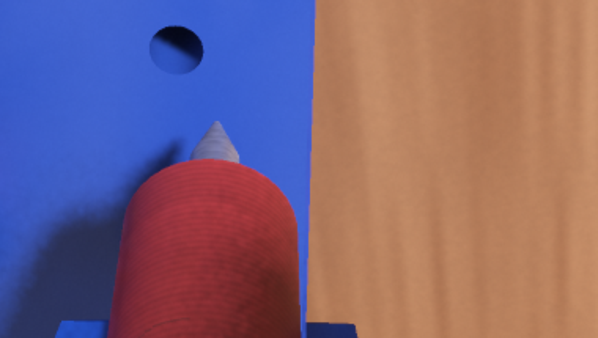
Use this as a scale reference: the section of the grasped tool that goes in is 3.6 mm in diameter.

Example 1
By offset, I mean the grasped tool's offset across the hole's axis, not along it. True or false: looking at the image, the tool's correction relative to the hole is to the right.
False

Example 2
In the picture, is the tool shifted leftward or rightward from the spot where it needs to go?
It's shifted rightward.

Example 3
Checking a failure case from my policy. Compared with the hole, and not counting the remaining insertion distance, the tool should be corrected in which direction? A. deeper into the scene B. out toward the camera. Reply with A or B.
B

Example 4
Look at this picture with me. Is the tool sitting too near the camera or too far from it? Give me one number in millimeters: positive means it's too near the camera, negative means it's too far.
-1.9 mm
